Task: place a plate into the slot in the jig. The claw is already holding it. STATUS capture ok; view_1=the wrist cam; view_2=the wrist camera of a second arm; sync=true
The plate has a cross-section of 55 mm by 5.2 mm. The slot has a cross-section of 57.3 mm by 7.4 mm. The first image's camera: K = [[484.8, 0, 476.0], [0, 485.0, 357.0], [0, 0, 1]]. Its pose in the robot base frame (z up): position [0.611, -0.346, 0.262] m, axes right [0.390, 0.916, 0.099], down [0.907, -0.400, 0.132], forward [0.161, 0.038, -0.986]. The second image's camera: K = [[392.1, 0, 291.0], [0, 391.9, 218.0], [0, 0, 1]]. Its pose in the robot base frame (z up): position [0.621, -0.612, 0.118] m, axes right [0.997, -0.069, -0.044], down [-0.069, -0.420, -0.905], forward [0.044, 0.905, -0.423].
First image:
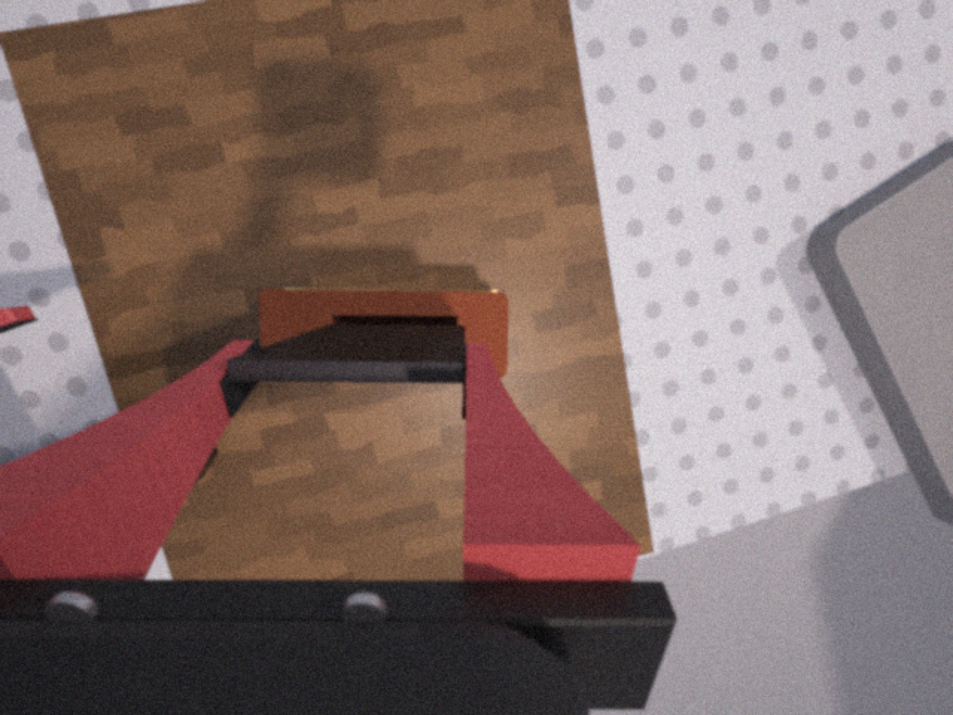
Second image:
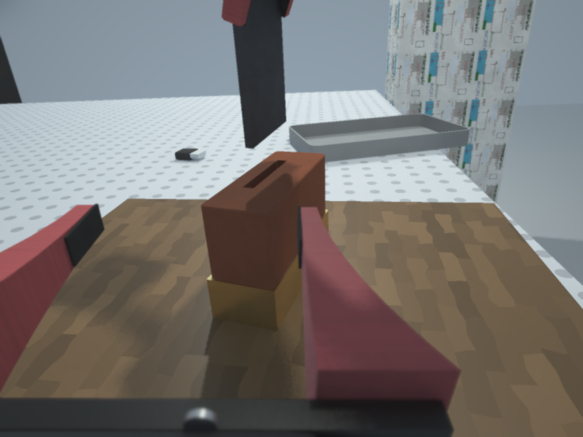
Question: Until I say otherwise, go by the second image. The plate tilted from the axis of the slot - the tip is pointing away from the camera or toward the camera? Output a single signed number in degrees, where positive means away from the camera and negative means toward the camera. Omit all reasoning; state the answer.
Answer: 5
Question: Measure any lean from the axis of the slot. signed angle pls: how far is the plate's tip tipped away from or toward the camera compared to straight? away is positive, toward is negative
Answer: +5°
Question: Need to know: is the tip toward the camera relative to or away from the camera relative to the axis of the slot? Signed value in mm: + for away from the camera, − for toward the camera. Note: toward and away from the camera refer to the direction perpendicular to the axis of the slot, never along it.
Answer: 1.5
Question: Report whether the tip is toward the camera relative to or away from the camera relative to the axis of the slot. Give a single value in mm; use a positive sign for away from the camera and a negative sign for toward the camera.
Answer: 1.5
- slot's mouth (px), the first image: (395, 323)
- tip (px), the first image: (397, 331)
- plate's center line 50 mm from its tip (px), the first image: (374, 349)
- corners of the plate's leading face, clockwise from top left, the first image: (329, 323), (465, 325), (465, 338), (330, 336)
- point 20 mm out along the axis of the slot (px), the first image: (392, 326)
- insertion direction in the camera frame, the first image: [-0.10, -0.13, 0.99]
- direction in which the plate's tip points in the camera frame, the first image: [-0.01, -0.17, 0.99]
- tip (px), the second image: (267, 133)
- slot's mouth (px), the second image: (266, 172)
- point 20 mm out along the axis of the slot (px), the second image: (264, 142)
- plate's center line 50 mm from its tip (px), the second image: (261, 48)
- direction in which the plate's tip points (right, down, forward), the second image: [0.04, 0.86, 0.50]
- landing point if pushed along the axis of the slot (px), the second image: (270, 171)
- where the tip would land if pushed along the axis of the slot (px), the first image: (401, 326)
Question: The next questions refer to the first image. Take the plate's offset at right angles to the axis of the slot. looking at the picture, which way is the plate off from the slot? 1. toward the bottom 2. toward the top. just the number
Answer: 1
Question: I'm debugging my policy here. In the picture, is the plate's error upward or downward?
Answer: Downward
